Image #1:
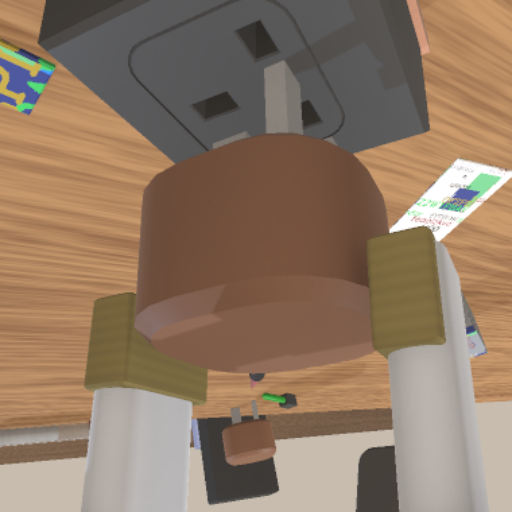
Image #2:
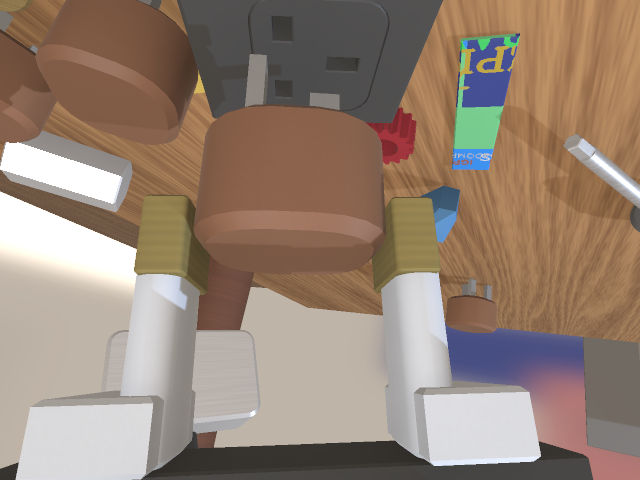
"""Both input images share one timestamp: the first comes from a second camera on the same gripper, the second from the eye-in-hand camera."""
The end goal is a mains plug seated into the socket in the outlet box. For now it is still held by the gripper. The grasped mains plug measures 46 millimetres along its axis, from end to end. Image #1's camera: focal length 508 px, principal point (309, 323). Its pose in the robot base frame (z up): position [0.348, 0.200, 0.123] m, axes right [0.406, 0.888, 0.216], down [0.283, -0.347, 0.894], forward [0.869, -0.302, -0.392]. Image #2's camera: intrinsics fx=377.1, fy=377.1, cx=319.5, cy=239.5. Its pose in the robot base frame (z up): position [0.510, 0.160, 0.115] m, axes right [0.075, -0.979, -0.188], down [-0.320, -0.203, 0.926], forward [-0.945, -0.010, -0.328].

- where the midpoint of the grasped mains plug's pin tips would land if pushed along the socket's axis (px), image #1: (265, 87)
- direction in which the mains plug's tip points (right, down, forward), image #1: [-0.06, -0.94, 0.33]
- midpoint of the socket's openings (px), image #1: (244, 96)
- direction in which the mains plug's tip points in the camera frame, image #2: [0.01, -0.95, 0.32]
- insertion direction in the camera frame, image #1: [-0.02, -0.95, 0.32]
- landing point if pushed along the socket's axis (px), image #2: (297, 64)
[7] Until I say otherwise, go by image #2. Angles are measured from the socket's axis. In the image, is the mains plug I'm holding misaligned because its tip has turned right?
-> Yes
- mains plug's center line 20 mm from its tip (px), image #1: (268, 214)
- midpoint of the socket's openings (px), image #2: (316, 64)
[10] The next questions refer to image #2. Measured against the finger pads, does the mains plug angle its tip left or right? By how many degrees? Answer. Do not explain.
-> 2 degrees right
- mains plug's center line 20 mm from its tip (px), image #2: (294, 158)
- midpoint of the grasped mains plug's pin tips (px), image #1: (265, 129)
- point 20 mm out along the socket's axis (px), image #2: (317, 123)
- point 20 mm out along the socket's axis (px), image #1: (242, 175)
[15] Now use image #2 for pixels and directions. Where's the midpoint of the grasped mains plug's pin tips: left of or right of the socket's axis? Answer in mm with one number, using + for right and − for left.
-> -5.4
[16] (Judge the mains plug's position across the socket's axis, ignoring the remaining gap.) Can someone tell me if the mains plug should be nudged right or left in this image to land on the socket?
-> It should be nudged right.
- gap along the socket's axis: 10.8 mm
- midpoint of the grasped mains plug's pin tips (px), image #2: (297, 95)
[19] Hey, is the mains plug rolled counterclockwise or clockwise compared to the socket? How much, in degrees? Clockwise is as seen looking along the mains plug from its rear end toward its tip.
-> 0 degrees
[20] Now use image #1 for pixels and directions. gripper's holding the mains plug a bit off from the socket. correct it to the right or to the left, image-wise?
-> to the left
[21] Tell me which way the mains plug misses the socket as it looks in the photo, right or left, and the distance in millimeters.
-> Right, 4.5 millimeters
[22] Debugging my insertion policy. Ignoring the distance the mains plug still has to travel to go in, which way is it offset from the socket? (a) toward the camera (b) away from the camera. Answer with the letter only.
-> a
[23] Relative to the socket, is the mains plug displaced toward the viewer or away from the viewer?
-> Toward the viewer
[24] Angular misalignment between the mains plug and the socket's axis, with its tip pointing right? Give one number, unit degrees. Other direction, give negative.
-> -2
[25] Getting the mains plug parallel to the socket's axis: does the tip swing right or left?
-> right
